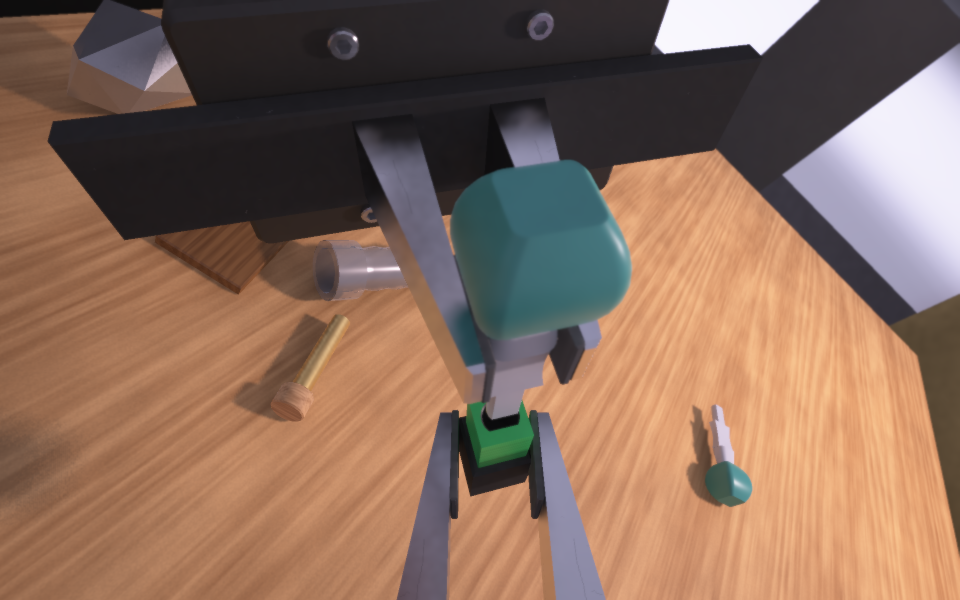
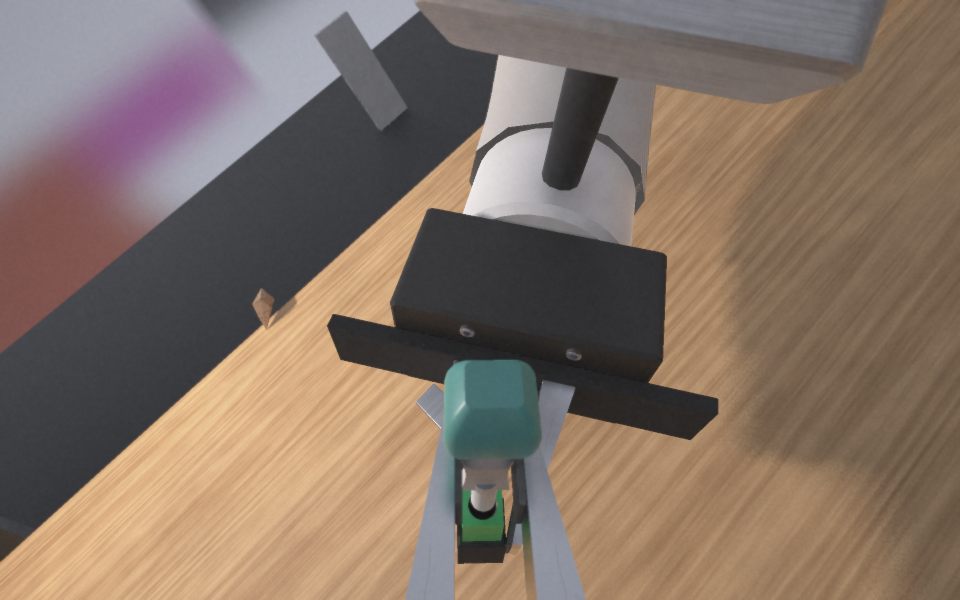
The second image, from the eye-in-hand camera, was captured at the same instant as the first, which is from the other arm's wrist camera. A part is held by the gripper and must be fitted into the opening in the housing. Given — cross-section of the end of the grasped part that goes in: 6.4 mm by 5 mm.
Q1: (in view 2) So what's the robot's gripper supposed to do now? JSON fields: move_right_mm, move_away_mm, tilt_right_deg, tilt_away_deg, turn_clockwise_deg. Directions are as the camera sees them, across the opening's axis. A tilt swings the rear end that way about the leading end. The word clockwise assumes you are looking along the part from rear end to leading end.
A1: {"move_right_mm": 0.0, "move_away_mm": 0.0, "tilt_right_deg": 0, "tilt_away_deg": 0, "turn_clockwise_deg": 0}
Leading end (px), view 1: (502, 408)
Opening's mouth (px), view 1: (500, 416)
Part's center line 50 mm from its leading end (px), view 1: (539, 240)
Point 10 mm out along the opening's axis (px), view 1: (504, 395)
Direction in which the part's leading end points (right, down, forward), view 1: [-0.05, 0.56, 0.83]
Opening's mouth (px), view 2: (482, 504)
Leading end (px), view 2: (483, 499)
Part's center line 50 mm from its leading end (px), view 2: (491, 403)
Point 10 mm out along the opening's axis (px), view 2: (484, 490)
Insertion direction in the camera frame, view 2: [-0.03, 0.65, 0.76]
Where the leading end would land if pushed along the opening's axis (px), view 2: (482, 504)
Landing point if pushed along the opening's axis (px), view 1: (500, 416)
